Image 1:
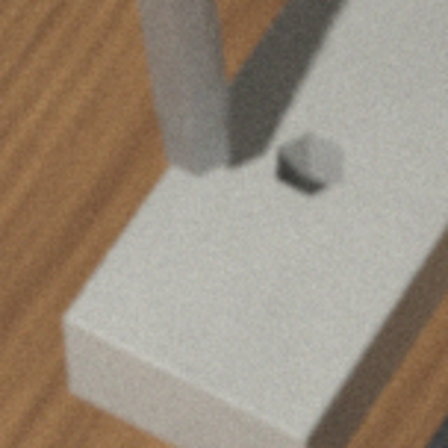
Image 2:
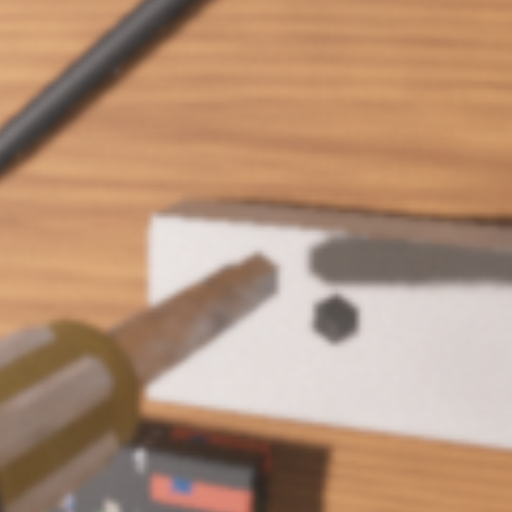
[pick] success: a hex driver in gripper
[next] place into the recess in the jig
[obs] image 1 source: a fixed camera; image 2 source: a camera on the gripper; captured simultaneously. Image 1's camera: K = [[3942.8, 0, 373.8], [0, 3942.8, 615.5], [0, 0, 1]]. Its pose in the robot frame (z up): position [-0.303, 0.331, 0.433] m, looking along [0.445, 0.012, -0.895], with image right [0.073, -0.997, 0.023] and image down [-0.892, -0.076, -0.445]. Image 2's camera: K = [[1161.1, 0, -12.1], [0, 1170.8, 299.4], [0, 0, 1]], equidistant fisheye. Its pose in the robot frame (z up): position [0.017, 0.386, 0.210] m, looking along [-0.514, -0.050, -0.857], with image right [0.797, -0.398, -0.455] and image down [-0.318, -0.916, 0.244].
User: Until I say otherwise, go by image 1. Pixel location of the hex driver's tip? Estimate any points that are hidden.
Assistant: (199, 147)
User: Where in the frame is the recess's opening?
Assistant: (310, 163)
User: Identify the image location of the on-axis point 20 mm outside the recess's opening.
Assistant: (311, 72)
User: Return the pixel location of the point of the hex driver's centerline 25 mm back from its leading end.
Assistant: (183, 41)
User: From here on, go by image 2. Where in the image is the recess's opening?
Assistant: (335, 319)
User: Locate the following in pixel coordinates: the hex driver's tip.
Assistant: (258, 276)
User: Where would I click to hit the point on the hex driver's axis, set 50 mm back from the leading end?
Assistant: (127, 358)
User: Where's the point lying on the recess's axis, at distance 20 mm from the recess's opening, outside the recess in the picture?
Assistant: (312, 353)
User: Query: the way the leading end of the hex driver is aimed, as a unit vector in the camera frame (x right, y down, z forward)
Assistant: [0.53, -0.22, 0.82]
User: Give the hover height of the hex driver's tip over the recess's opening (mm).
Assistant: 11.6 mm
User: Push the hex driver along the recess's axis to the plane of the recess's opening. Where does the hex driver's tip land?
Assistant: (274, 261)
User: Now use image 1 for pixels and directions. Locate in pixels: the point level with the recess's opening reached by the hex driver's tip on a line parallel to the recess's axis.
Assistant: (200, 199)
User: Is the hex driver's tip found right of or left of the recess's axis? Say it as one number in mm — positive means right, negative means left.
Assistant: -13.6
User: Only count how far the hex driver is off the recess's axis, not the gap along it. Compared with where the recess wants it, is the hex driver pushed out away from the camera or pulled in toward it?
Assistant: Pulled in
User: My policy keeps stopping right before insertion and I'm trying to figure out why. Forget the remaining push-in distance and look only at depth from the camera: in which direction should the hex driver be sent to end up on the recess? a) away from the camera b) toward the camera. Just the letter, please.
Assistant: a
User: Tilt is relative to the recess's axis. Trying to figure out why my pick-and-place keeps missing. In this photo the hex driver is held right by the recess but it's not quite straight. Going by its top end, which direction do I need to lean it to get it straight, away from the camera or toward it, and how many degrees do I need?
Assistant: Away from the camera, 4°
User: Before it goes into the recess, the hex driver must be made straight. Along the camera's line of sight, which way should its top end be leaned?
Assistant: Away from the camera
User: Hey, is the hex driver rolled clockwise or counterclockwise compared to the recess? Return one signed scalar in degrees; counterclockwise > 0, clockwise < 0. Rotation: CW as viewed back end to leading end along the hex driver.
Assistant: 0
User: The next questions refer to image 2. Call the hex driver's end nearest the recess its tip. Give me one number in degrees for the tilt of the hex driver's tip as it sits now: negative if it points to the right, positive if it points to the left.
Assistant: -5°
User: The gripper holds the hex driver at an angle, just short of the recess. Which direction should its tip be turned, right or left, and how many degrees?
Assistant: Left, 5 degrees
